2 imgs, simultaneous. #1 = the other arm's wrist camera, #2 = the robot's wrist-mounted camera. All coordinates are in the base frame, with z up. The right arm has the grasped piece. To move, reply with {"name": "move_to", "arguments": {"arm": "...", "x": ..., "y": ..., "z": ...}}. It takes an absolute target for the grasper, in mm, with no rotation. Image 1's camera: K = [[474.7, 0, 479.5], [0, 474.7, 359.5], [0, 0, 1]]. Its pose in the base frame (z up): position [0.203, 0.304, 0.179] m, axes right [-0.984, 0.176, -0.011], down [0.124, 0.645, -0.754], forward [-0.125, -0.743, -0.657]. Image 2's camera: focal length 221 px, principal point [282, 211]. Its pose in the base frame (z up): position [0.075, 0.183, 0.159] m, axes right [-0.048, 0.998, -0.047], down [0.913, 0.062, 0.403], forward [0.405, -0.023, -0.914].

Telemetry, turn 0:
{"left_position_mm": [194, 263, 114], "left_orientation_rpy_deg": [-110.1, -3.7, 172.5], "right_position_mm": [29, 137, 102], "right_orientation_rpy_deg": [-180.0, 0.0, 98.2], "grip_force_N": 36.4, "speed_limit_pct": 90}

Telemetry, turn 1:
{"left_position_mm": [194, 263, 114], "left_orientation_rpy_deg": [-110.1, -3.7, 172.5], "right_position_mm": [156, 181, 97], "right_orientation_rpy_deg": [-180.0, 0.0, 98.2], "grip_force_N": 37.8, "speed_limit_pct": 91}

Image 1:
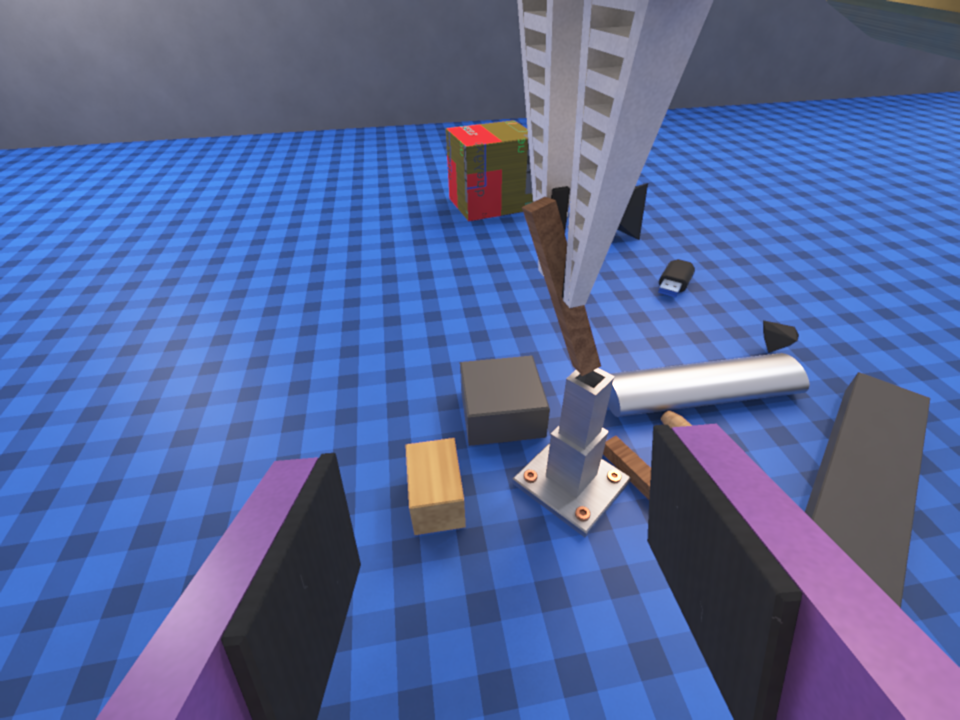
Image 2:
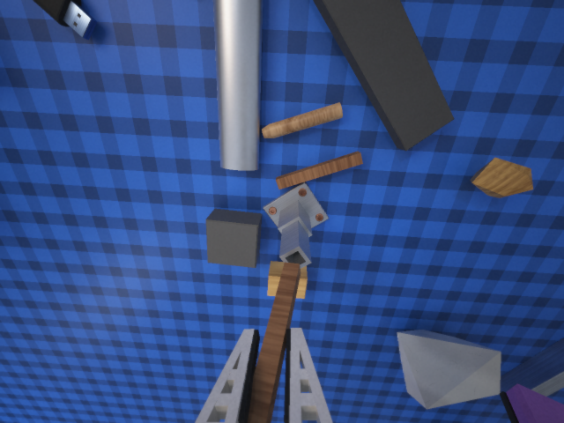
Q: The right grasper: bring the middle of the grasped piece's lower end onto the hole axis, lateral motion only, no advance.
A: {"name": "move_to", "arguments": {"arm": "right", "x": 154, "y": 182, "z": 97}}
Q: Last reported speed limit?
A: 91%
